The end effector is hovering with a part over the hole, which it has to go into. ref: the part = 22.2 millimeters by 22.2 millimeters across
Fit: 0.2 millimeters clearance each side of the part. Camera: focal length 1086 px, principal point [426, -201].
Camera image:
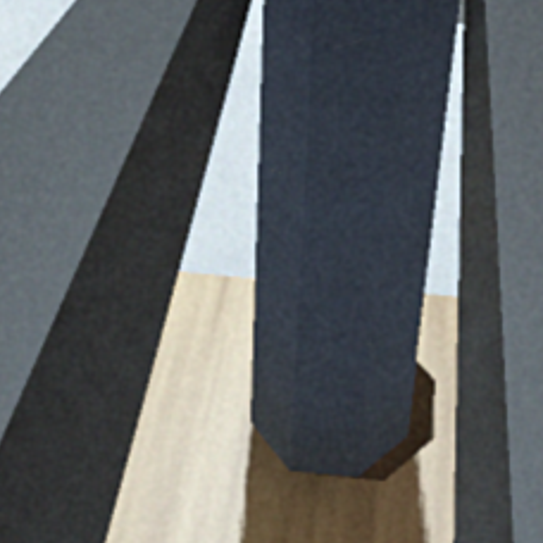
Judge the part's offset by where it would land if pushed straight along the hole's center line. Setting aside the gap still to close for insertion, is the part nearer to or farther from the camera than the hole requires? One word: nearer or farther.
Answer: nearer

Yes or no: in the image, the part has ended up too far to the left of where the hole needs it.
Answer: Yes

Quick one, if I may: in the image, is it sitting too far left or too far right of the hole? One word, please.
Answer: left
